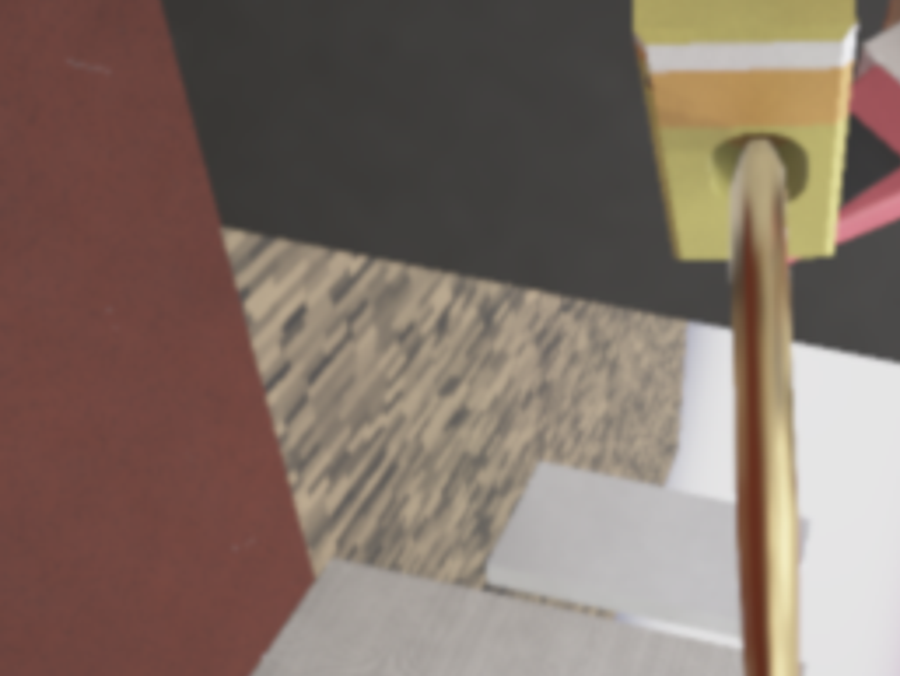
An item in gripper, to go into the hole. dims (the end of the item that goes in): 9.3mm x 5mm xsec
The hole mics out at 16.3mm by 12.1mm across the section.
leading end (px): [755, 154]
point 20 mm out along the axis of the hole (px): [763, 318]
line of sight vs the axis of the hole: 56 degrees
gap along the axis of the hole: 0.2 cm
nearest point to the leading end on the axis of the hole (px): [759, 186]

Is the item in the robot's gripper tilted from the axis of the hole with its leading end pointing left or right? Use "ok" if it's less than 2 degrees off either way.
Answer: ok

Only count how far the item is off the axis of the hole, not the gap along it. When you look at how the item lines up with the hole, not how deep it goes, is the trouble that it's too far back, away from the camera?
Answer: No

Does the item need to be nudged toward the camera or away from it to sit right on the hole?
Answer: Away from it

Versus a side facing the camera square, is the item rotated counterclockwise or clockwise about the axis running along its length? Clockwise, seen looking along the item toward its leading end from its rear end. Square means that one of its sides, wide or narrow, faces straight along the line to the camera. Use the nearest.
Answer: clockwise

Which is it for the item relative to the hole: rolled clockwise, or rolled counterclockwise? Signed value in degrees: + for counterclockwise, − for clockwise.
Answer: -18

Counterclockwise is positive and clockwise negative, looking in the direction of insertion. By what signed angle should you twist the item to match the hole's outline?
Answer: +18°

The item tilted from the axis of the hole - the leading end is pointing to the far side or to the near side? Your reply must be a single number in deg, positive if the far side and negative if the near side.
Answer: 2
